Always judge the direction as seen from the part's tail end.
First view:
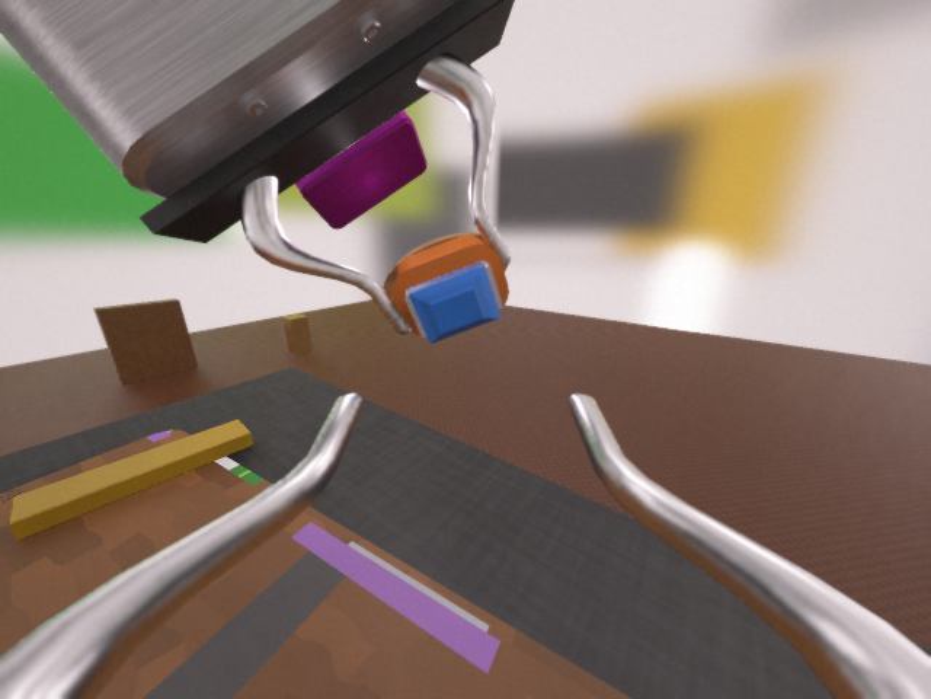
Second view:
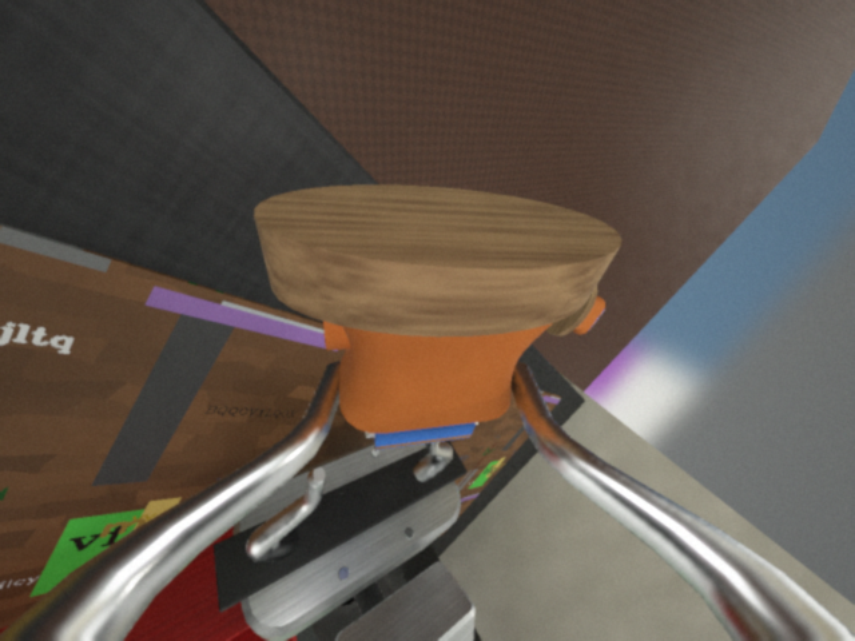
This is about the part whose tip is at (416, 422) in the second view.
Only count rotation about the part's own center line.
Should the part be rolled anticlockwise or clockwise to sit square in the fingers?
Clockwise
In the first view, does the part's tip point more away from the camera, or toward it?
Toward
